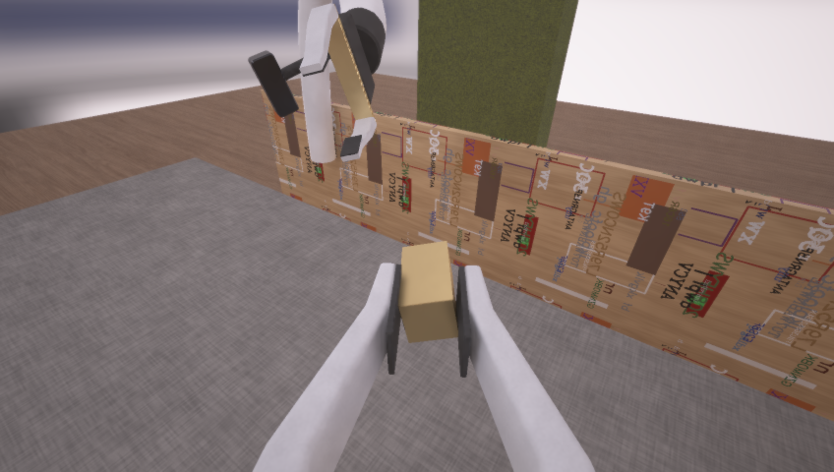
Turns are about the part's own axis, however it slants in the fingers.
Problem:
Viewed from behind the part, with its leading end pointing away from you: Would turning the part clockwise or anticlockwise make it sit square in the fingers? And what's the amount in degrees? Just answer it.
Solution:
10 deg clockwise
